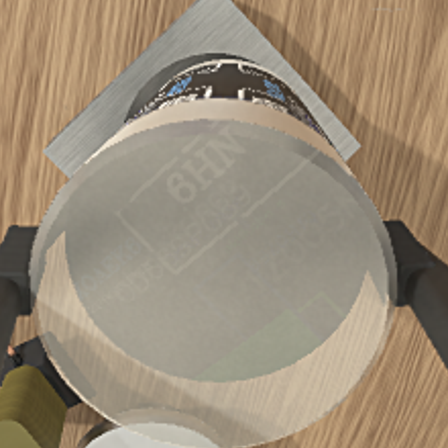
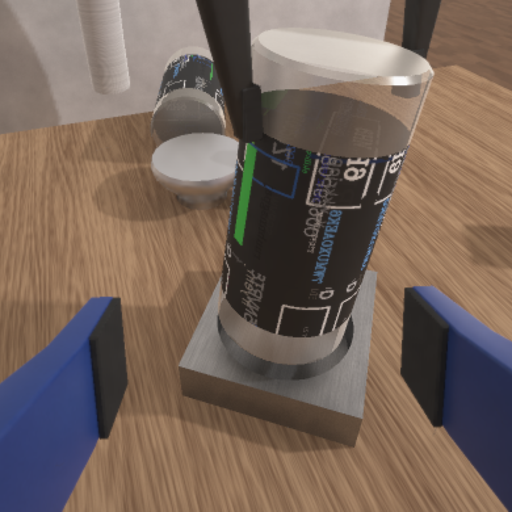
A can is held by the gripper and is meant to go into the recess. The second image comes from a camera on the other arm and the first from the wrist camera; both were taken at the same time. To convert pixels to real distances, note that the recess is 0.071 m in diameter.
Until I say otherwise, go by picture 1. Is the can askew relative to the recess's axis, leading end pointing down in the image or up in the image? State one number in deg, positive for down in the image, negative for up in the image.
0
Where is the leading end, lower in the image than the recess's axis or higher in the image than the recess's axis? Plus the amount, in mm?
Higher, 1.7 mm
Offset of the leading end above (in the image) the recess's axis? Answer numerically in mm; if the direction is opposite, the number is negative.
+1.7
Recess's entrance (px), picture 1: [213, 145]
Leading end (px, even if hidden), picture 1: [227, 145]
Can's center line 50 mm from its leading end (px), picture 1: [223, 181]
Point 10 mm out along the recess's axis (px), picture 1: [216, 151]
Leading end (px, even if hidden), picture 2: [280, 313]
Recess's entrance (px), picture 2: [284, 318]
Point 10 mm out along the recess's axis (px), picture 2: [285, 306]
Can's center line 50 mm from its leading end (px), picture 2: [298, 235]
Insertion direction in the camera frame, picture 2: [0.01, 0.81, 0.58]
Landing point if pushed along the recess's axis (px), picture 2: [279, 324]
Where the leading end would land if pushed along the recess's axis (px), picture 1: [224, 141]
